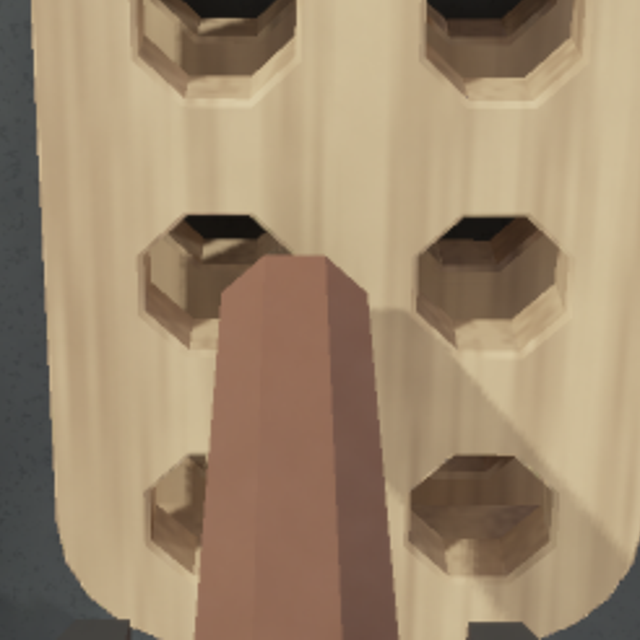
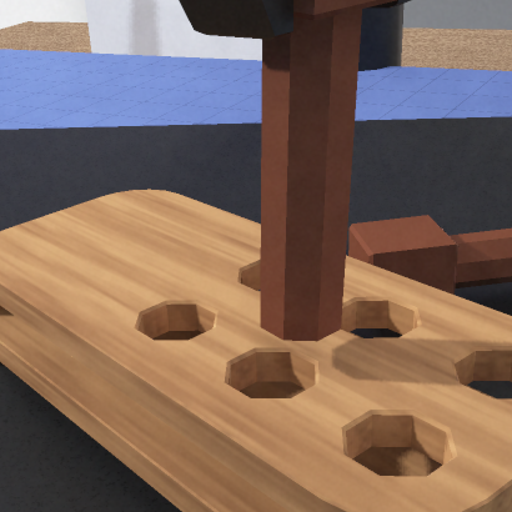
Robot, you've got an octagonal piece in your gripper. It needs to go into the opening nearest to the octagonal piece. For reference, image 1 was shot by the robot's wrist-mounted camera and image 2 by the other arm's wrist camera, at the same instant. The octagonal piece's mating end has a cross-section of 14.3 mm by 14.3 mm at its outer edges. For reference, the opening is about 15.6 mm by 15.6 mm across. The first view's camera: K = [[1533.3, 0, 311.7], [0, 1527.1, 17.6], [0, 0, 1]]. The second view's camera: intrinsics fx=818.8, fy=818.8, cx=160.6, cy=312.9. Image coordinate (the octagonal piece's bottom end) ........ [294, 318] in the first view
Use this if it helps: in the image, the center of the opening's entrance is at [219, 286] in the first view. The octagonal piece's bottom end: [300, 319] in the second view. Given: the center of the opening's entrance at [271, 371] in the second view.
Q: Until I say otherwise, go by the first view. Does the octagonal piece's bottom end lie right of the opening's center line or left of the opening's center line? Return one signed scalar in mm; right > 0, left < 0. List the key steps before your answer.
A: Tip at [294, 318], opening at [219, 286]
Gap along the axis ≈ 7.5 mm
Pushed straight in, it lands at [294, 283]
Its miss has a component of 75.4 px right
Scale that way ≈ 9.69 px/mm
Offset = 75.4 / 9.69 = 7.8 mm
Answer: 7.8

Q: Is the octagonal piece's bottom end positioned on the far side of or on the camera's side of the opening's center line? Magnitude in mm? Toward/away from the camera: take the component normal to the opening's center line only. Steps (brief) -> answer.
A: The first view: tip at [294, 318], opening at [219, 286]
The second view: tip at [300, 319], opening at [271, 371]
Let g be the gap along the axis, d the offset away from the first view's camera, and s the offset to the right in the first view
s ≈ 7.8 mm
In the first view it looks 2.4 mm out along the axis: 0.47 g + 0.88 d - 0.05 s = 2.4
In the second view it looks 9.4 mm out along the axis: 0.84 g - 0.42 d + 0.35 s = 9.4
Solving: g = 7.5 mm, d = -0.8 mm
Answer: camera's side, 0.8 mm

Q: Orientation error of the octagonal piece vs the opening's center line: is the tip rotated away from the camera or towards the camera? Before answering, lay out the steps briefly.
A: Tip at [294, 318]
30 mm back along its center line: [295, 520]
If it were straight, that would be at [293, 502]
The difference has a component of 17.8 px away from the camera
At about 10.62 px/mm, that's 17.8 / 10.62 = 1.7 mm
Its rear end leans asin(1.7 / 30) = 3° that way, so its tip points towards the camera
Answer: towards
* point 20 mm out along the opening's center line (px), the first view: [207, 390]
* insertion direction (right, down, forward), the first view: [-0.01, -0.30, 0.95]
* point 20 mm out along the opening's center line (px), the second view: [268, 273]
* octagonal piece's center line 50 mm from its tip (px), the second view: [310, 37]
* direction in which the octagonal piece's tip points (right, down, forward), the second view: [0.06, 0.86, 0.51]
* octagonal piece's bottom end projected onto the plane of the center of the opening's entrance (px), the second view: [300, 354]
